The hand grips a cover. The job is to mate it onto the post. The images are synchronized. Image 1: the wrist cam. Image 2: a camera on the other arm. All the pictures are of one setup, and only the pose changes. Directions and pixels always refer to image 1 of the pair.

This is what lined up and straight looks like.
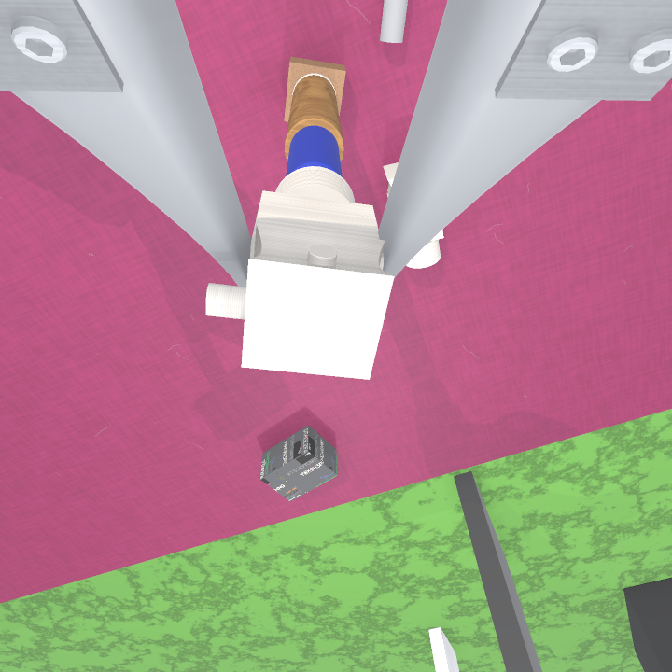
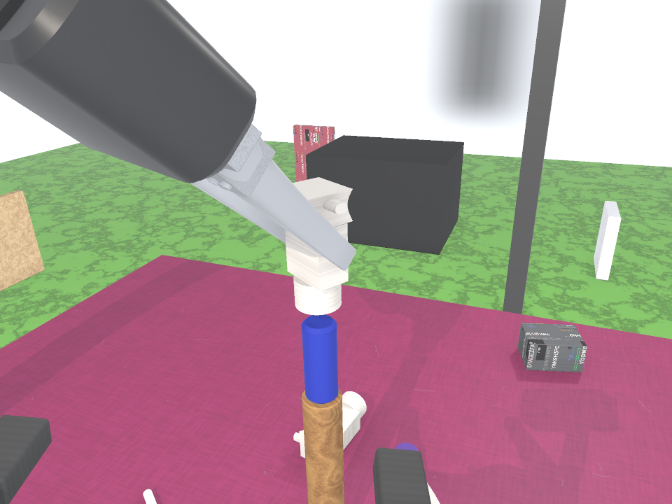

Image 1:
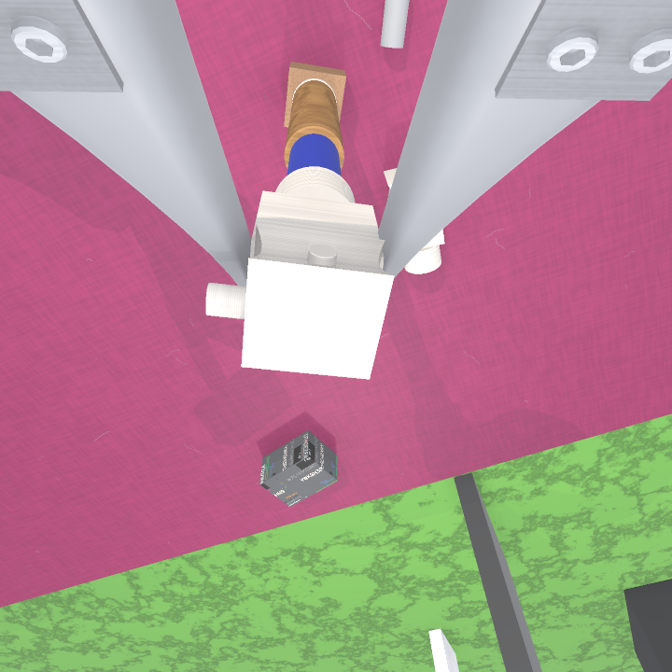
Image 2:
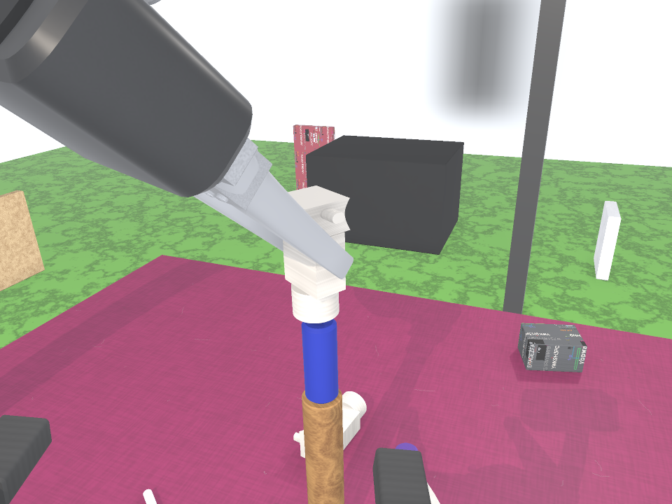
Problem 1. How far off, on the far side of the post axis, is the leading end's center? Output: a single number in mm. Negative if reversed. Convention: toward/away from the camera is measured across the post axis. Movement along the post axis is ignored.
-2
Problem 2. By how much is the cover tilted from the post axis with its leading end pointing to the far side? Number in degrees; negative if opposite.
0.1
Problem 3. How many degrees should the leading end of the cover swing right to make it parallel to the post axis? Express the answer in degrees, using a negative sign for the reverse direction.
0.0
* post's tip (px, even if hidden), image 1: (314, 204)
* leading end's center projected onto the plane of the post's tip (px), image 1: (314, 199)
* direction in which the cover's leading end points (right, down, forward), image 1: [-0.03, -0.57, 0.82]
